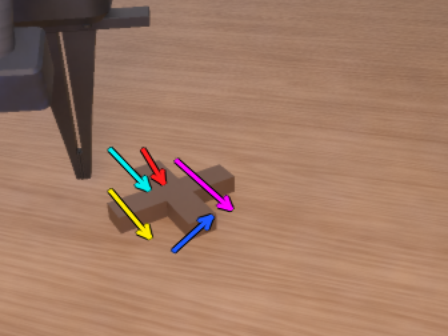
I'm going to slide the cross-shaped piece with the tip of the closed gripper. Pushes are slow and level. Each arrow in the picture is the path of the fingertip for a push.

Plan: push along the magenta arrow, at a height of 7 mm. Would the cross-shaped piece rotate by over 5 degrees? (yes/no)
yes
